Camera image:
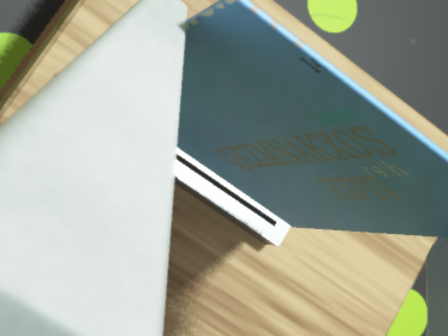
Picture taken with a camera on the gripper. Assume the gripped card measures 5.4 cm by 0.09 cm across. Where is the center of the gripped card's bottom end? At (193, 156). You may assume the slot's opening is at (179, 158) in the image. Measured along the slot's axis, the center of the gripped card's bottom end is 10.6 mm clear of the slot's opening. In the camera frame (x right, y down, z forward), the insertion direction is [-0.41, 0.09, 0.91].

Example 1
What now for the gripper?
It's lined up and straight, so push it straight in.
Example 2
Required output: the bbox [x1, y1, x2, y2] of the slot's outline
[76, 87, 274, 224]
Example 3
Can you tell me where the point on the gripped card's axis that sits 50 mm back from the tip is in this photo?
(290, 143)
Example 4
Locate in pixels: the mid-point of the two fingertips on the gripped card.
(315, 138)
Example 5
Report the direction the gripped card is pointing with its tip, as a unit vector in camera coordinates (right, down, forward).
[-0.41, 0.08, 0.91]
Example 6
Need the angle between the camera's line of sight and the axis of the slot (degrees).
17°
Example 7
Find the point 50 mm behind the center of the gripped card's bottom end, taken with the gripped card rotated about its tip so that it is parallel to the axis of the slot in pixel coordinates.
(289, 141)
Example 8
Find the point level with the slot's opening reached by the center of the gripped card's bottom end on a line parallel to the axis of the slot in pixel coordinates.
(179, 159)
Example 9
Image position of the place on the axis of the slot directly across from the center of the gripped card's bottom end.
(194, 156)
